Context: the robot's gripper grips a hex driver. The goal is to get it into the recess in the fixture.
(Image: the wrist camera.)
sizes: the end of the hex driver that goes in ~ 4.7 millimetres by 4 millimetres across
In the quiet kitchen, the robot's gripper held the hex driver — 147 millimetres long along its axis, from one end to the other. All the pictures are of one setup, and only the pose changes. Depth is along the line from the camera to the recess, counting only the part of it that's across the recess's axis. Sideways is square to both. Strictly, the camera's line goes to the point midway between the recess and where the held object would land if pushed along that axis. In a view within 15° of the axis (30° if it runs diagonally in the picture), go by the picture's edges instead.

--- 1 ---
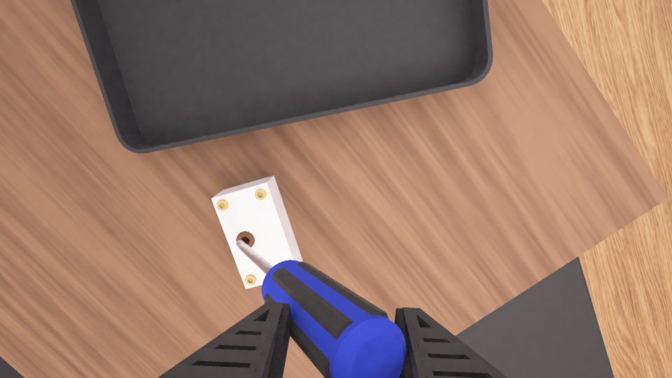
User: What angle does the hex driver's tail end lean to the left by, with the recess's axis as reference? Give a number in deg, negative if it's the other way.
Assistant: -29
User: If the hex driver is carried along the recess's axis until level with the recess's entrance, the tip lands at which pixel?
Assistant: [243, 238]
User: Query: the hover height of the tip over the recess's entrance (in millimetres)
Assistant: 9

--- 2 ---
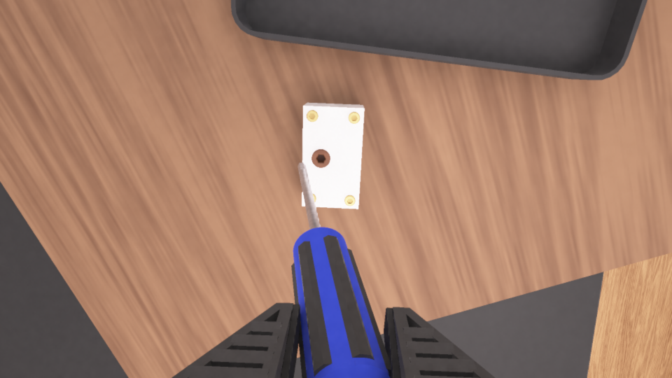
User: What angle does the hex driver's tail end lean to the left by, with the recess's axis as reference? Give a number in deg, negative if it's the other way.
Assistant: -12
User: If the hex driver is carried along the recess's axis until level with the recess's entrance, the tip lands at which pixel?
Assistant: [302, 163]
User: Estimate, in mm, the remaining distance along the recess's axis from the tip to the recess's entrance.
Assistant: Can't tell exactly when looking along the axis: about 2 to 25 mm. A look from the side would settle it.

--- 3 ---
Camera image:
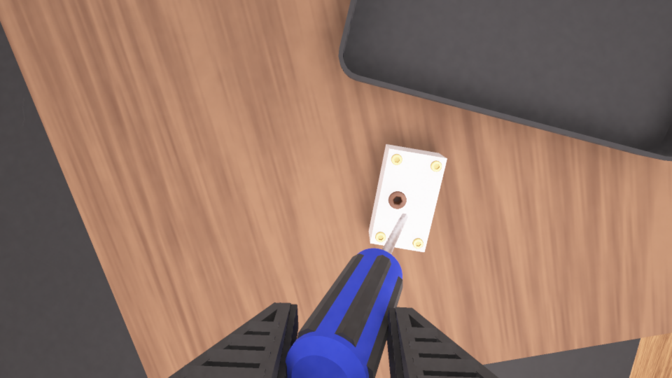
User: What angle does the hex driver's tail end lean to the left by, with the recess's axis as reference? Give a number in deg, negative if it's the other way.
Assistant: 13
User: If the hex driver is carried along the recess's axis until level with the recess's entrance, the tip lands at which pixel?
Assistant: [402, 211]
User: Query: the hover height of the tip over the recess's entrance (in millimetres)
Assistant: 9

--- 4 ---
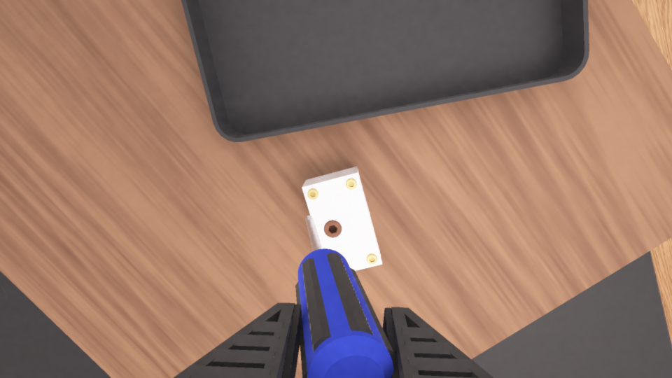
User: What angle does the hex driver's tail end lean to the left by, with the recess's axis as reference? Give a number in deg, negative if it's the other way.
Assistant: -9
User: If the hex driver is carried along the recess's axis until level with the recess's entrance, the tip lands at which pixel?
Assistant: [309, 217]
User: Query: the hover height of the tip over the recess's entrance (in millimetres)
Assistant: 3

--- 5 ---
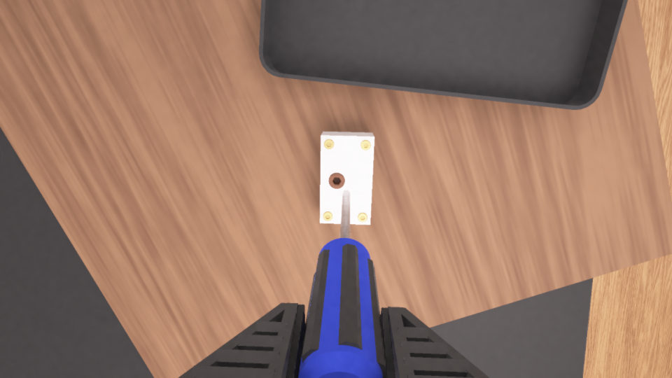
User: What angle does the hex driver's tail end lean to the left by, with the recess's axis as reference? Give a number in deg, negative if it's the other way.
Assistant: 0
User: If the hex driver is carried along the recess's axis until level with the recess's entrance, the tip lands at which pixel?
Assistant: [346, 181]
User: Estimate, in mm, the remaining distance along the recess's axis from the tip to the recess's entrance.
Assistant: Can't tell exactly when looking along the axis: about 23 to 50 mm. A look from the side would settle it.

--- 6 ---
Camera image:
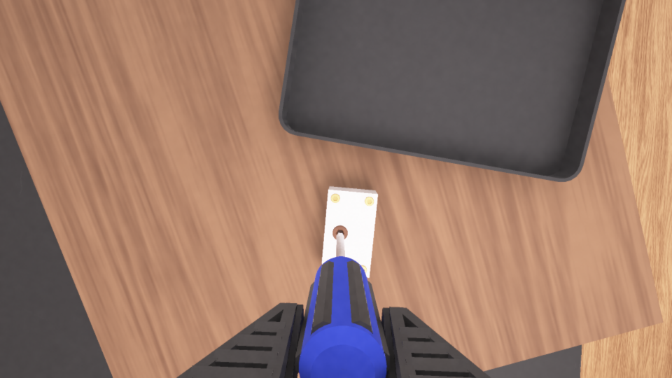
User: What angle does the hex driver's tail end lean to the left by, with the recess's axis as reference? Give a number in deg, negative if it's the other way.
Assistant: -1
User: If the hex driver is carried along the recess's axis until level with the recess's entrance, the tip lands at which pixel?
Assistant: [340, 223]
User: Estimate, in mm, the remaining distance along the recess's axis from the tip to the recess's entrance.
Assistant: Can't tell exactly when looking along the axis: about 32 to 60 mm. A look from the side would settle it.

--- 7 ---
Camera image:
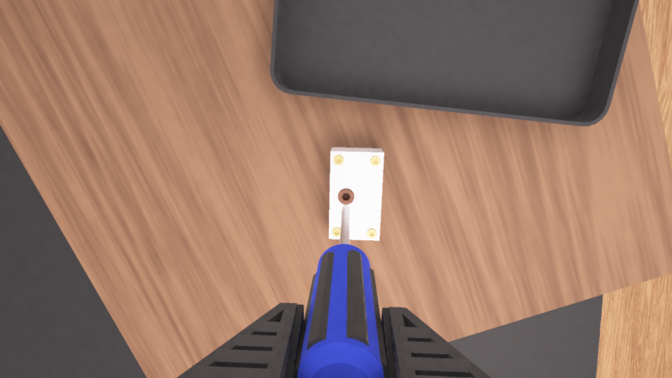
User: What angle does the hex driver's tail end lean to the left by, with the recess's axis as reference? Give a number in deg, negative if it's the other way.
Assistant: 0
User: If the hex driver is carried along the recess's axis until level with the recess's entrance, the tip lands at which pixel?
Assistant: [346, 196]
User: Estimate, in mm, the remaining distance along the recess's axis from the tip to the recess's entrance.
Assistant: Can't tell exactly when looking along the axis: about 21 to 47 mm. A look from the side would settle it.

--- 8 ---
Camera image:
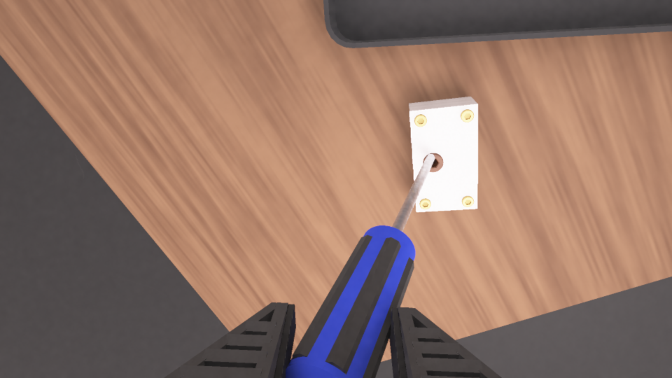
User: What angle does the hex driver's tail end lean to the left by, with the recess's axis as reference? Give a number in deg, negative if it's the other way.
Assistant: 16
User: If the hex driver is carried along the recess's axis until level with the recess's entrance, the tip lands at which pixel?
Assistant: [430, 155]
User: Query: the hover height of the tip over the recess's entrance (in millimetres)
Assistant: 3
